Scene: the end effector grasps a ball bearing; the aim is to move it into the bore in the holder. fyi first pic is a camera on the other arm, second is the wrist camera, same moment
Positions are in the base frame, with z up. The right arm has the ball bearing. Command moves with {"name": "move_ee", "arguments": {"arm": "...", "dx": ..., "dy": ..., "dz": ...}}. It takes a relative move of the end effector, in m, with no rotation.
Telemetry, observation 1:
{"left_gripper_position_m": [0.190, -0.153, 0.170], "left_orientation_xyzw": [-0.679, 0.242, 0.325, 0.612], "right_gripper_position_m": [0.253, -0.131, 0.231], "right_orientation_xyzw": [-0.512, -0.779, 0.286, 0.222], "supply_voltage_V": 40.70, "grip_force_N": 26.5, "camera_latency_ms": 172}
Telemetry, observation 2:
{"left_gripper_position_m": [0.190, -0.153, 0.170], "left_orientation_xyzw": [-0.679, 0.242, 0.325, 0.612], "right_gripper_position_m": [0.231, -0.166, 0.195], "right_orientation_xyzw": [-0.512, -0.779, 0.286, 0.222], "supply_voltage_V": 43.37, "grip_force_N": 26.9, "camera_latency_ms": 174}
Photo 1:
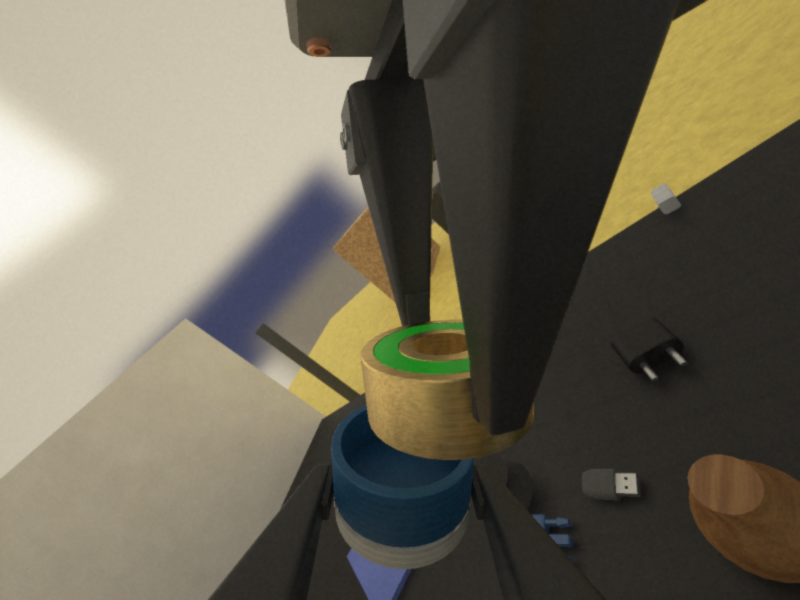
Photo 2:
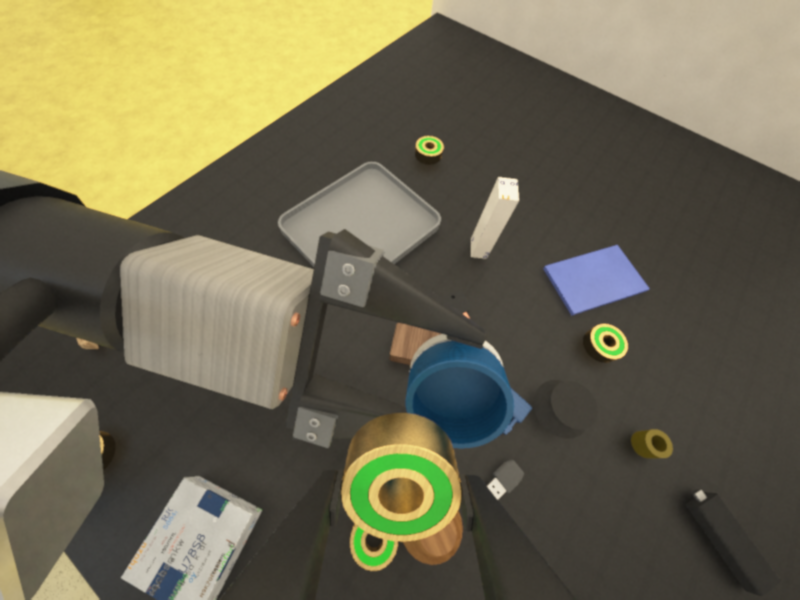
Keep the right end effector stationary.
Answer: {"name": "move_ee", "arguments": {"arm": "right", "dx": 0.000, "dy": 0.000, "dz": 0.000}}

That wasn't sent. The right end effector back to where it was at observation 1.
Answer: {"name": "move_ee", "arguments": {"arm": "right", "dx": 0.022, "dy": 0.035, "dz": 0.036}}

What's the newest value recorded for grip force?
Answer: 26.9 N
